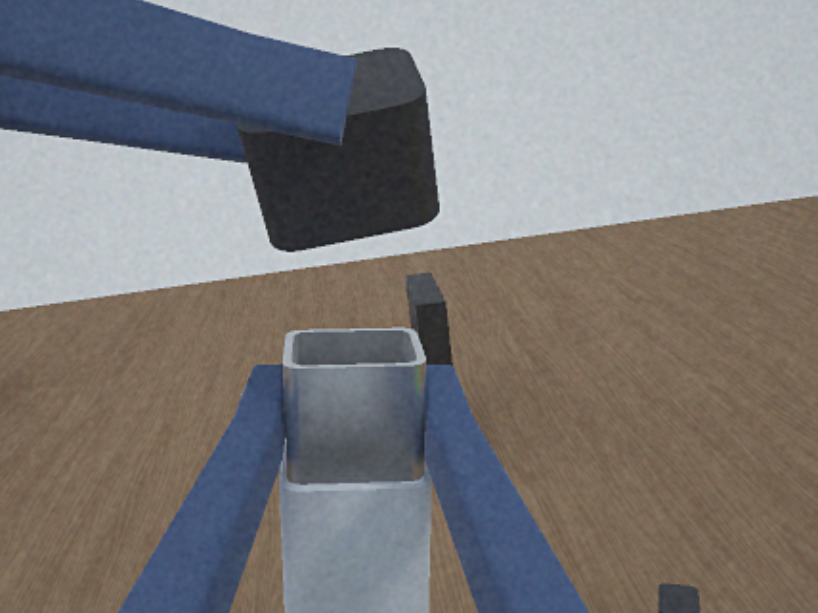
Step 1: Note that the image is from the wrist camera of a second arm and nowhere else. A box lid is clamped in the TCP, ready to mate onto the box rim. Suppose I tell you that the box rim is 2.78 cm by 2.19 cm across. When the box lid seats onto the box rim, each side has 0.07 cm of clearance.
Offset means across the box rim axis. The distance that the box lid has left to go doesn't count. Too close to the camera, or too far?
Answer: Too far.
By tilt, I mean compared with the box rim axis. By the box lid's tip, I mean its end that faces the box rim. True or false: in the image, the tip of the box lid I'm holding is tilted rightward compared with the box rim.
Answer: True
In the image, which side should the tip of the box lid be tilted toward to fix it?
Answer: Left
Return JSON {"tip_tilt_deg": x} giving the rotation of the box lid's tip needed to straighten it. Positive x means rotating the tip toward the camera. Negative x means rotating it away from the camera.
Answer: {"tip_tilt_deg": 21.1}
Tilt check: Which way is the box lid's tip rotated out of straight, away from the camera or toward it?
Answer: The tip is rotated 21.1° away from the camera.
